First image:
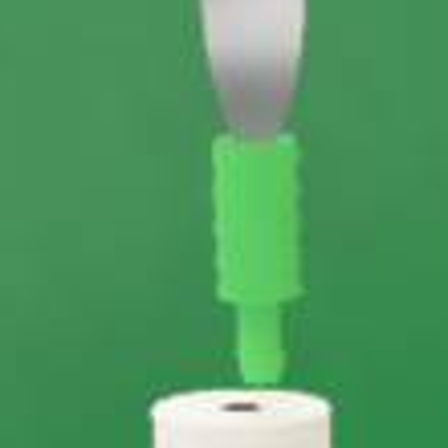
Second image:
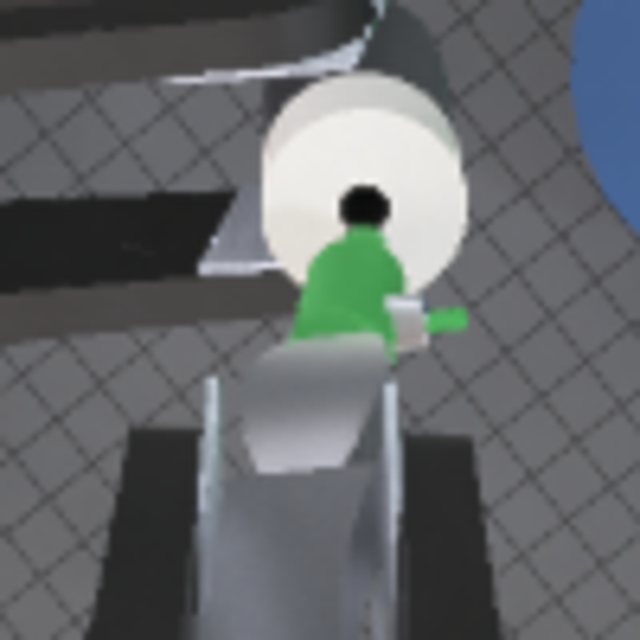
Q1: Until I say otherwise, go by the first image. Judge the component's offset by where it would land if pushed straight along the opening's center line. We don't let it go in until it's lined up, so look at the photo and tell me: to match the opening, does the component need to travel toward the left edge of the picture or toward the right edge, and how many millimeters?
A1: Toward the left edge, 2.0 mm
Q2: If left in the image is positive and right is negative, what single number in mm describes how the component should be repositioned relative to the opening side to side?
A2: +2.0 mm
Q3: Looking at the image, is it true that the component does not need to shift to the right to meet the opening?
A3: Yes
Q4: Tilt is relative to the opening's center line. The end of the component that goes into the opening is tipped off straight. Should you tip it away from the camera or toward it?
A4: toward
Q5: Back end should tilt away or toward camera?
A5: away
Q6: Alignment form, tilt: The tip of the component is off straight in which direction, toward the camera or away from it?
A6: The tip is off straight by 6° away from the camera.
